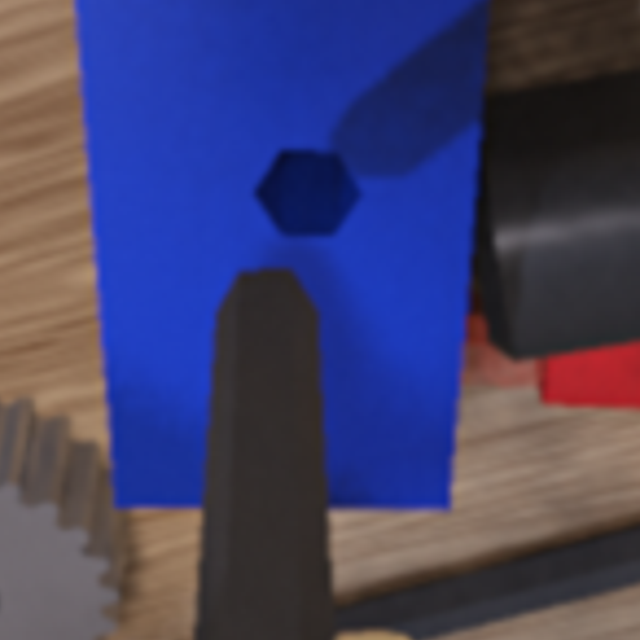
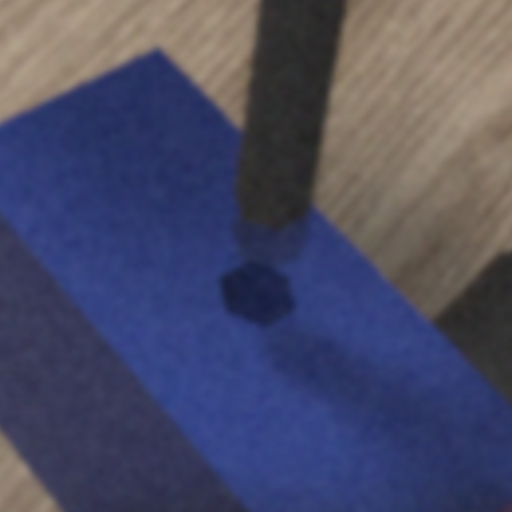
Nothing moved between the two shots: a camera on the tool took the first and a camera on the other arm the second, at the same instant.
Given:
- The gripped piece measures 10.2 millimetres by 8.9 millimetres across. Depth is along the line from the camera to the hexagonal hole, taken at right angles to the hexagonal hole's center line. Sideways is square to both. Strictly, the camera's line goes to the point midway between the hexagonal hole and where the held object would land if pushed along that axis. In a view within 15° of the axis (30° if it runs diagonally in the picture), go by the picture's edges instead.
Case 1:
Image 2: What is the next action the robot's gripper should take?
Swing the gripped piece's tail end 8 deg to the right and 7 deg nearer to the camera, pivoting on its tip. Shift the gripped piece 2.6 mm to the right and 3.1 mm further from the camera. Then slide it straight in.
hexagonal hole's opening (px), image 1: (307,193)
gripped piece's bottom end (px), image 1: (266,310)
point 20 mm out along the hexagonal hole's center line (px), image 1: (307,295)
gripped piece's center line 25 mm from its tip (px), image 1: (266,420)
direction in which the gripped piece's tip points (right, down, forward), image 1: [-0.03, -0.54, 0.84]
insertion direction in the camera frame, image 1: [-0.01, -0.69, 0.73]
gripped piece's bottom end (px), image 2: (271,205)
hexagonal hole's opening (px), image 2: (257,293)
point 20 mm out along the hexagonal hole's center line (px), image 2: (290,210)
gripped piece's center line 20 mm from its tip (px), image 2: (289,87)
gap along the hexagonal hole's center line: 23.5 mm
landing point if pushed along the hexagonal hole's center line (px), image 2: (233,303)
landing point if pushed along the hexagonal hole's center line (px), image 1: (270,189)
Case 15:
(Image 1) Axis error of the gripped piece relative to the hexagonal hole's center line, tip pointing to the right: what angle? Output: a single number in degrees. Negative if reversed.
-1
